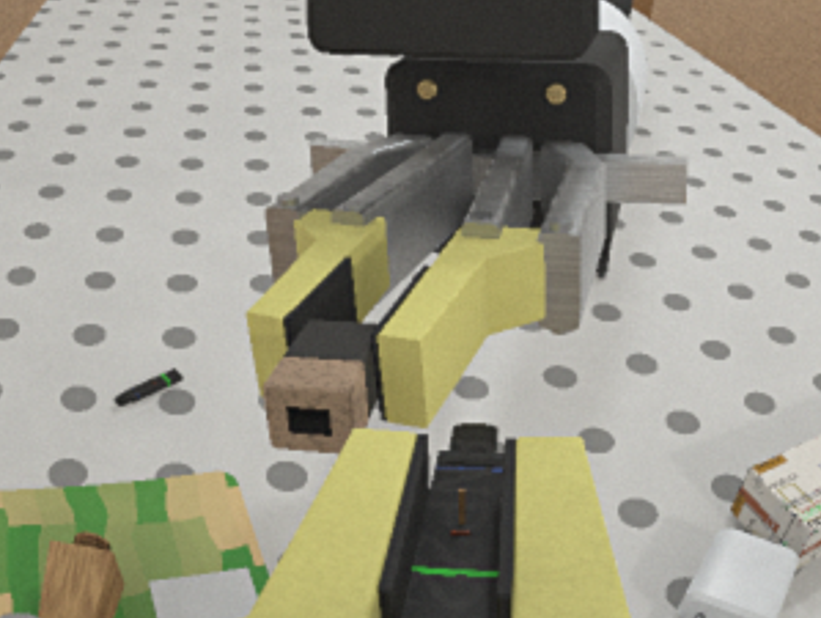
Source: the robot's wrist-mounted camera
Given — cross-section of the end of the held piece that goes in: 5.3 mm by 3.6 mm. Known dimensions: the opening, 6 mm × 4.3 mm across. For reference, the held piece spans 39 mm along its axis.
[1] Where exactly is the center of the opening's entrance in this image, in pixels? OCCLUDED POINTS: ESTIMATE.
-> x=309, y=421

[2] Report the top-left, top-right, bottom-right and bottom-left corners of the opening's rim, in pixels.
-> x=285, y=406, x=329, y=409, x=332, y=436, x=289, y=433

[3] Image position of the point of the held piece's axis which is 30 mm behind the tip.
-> x=456, y=582

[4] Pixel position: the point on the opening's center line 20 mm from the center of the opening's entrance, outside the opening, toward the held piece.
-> x=265, y=504

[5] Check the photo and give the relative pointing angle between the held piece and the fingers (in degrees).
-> 2°

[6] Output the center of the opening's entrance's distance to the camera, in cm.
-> 11.1 cm

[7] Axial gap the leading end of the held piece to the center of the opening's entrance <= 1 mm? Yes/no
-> No

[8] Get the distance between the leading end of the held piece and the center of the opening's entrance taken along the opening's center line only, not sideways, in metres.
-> 0.0061 m

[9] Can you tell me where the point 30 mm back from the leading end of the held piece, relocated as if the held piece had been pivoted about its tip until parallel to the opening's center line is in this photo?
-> x=457, y=591

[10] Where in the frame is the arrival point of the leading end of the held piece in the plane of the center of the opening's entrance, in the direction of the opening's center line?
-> x=479, y=406

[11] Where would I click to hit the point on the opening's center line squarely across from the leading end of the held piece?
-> x=297, y=444

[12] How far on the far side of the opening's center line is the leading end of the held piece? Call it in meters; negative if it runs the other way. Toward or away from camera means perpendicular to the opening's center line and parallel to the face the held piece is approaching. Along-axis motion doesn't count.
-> -0.0105

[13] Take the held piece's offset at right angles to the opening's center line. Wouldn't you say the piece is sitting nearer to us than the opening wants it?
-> Yes

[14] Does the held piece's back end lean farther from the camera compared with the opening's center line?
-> No

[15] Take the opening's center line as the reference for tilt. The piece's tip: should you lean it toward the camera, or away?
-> toward

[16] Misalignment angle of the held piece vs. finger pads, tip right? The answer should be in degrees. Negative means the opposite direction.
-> 0

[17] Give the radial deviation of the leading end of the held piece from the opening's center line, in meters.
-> 0.0229 m
